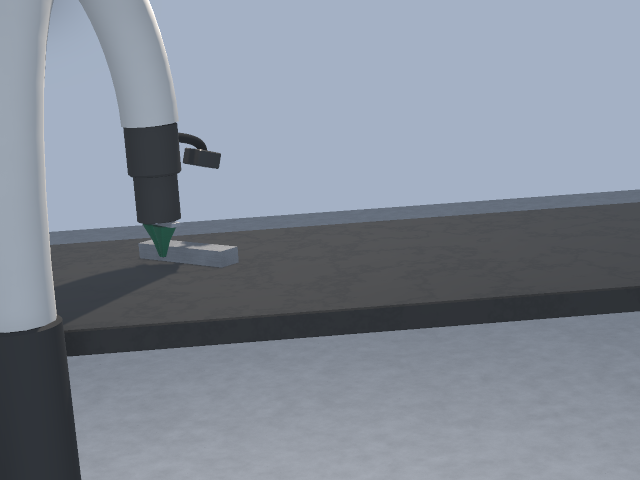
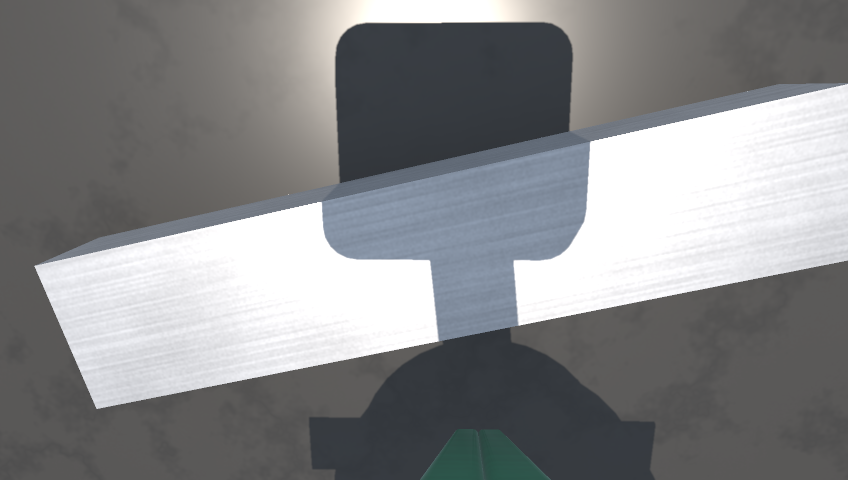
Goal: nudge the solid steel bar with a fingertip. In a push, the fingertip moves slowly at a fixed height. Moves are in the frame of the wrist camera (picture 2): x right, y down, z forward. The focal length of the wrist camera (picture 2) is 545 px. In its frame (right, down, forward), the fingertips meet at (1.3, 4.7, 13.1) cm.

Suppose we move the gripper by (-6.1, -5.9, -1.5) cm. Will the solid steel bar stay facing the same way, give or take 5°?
No.

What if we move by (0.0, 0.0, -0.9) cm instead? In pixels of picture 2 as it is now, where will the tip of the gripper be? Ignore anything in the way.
(482, 452)
